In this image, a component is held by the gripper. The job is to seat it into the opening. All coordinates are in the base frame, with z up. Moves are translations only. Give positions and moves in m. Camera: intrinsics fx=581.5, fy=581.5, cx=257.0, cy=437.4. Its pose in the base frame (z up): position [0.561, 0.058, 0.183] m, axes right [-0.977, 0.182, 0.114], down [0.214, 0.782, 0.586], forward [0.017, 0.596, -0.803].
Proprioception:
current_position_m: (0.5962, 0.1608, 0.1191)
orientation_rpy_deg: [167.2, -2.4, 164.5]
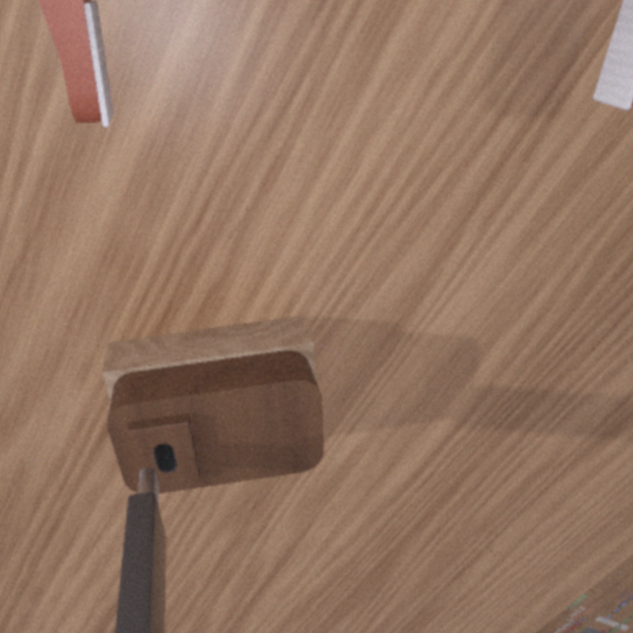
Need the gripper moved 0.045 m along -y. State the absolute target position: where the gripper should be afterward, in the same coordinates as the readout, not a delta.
(0.5962, 0.1158, 0.1191)

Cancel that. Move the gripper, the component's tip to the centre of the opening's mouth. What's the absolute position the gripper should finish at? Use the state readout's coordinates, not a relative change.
(0.5918, 0.1611, 0.1104)
